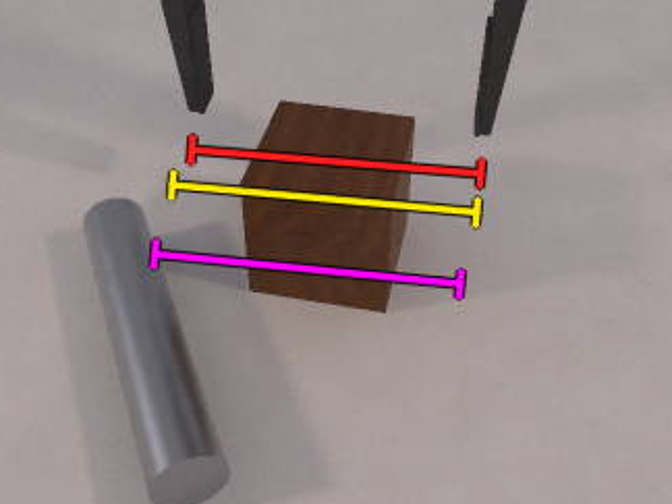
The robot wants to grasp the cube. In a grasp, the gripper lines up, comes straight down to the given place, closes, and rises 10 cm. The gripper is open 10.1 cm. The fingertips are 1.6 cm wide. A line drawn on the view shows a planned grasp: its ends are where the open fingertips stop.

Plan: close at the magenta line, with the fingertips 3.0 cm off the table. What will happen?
The fingers miss it, and close on air.
